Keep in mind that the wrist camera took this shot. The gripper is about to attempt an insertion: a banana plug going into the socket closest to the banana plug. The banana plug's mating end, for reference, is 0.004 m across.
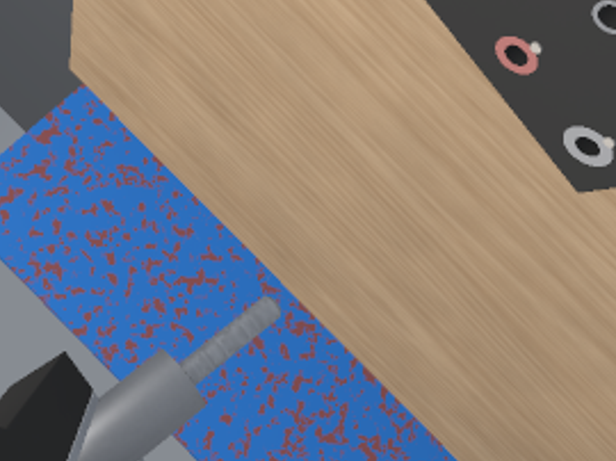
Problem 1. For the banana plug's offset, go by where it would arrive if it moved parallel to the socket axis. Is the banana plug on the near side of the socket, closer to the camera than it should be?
Yes

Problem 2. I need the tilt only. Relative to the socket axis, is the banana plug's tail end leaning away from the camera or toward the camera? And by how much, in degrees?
0 degrees

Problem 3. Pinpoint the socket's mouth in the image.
(516, 55)

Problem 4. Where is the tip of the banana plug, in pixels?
(275, 304)

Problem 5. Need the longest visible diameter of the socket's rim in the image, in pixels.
26 px

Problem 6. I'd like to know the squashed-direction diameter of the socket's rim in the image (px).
17 px

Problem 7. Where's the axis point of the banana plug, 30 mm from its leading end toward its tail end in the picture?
(117, 430)

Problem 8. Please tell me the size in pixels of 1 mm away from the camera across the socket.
3.8

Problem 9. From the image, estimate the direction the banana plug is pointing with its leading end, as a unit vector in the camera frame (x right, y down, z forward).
[0.78, -0.57, 0.26]

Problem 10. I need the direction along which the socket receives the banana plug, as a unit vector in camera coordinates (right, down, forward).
[0.69, -0.67, 0.27]

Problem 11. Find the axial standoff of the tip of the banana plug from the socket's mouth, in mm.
63.6 mm

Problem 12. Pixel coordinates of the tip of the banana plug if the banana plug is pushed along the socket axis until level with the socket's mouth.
(517, 48)

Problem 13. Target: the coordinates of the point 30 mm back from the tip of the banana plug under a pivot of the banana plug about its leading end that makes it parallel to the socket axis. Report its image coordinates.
(135, 451)
